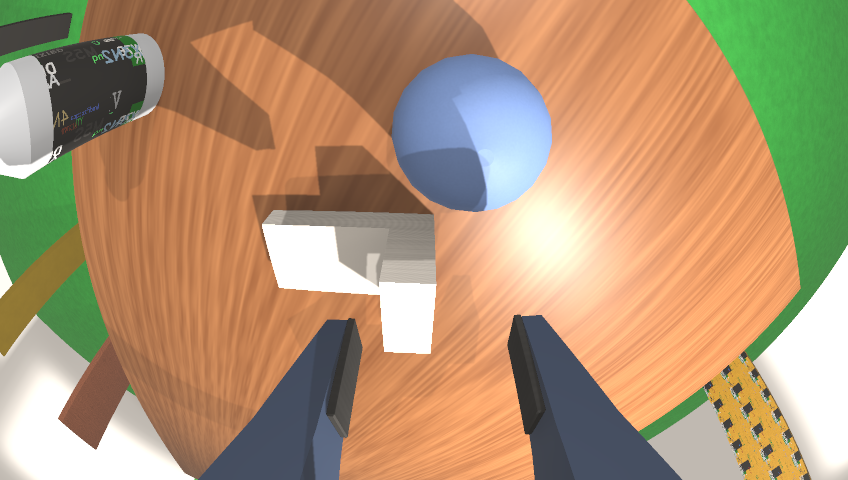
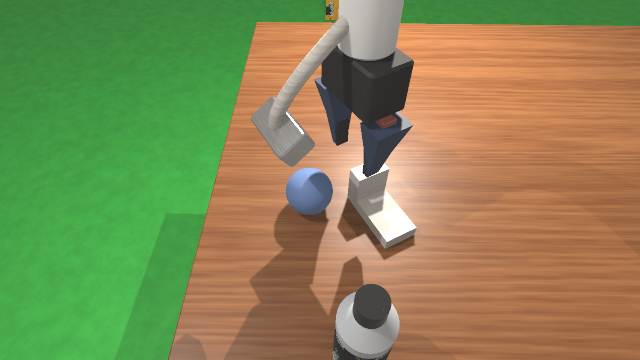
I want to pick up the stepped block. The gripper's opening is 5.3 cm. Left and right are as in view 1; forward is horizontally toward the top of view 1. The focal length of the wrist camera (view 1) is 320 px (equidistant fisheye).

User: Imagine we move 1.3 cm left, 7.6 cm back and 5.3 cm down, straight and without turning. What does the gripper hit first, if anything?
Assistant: Nothing

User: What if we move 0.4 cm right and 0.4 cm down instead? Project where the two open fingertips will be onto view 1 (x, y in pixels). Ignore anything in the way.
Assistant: (371, 325) and (517, 321)

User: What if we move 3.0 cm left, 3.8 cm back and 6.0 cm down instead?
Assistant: (334, 294) and (425, 294)
